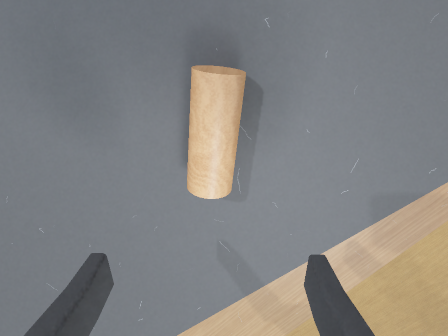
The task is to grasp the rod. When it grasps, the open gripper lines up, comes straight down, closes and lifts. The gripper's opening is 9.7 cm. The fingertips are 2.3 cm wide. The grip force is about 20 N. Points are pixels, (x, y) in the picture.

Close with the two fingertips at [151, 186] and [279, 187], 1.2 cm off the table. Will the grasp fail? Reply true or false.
false
